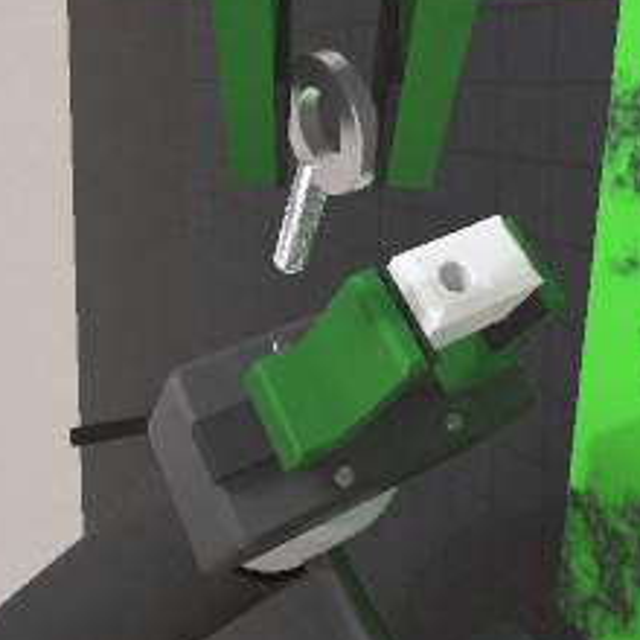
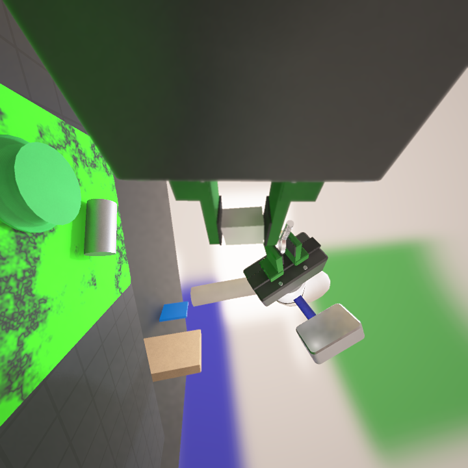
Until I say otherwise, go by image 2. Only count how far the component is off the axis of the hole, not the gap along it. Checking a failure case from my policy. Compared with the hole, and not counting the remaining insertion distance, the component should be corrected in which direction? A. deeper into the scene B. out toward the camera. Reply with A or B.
B
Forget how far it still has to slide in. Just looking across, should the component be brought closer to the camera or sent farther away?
closer
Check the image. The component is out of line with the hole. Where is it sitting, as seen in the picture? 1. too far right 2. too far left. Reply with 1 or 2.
1
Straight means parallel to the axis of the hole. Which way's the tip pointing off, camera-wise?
Toward the camera.
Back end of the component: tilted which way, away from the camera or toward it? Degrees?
Away from the camera, 9°
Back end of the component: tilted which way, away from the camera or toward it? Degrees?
Away from the camera, 9°
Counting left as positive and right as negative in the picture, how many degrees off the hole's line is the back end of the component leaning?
6°
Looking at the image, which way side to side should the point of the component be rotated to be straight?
Left
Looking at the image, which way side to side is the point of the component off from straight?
Right
